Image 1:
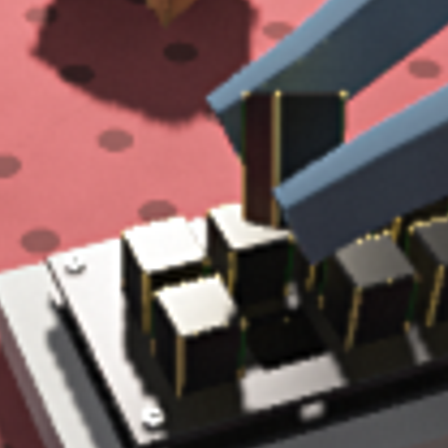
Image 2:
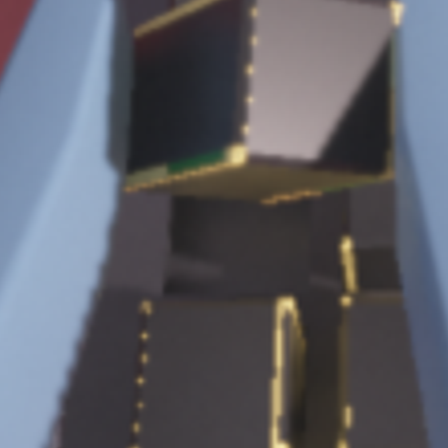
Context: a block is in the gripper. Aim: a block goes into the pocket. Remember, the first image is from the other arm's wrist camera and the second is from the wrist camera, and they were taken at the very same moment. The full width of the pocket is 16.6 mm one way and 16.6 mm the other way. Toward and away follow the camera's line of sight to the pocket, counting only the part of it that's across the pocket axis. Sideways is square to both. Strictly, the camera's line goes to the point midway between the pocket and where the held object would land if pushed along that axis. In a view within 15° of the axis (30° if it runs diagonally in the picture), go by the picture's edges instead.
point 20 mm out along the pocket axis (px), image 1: [289, 268]
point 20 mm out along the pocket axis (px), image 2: [219, 166]
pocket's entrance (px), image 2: [239, 222]

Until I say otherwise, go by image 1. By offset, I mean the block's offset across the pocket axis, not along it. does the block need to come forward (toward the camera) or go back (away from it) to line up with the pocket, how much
back, 0.9 mm

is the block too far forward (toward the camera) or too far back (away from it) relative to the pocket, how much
too far forward, 0.9 mm

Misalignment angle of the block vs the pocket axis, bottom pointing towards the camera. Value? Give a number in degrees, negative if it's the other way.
+34

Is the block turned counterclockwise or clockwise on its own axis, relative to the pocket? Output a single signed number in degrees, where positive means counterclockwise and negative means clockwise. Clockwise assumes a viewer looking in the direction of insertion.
+1

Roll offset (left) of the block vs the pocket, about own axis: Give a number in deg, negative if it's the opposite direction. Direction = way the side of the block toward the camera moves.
-1
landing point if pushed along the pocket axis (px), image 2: [234, 215]
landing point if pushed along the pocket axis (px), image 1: [279, 340]
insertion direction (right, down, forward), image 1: [-0.03, 0.59, 0.81]
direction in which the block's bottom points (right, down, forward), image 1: [0.01, 0.94, 0.34]
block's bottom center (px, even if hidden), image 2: [199, 117]
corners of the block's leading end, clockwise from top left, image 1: [247, 224], [305, 220], [337, 226], [277, 230]
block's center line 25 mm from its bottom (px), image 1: [293, 92]
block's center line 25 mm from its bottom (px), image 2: [323, 78]
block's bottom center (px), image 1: [291, 225]

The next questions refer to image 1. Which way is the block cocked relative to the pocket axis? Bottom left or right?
right

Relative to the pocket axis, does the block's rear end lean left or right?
left
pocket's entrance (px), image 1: [282, 338]
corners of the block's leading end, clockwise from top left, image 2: [139, 39], [266, 58], [257, 194], [125, 183]

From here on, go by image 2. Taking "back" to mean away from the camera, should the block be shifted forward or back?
forward
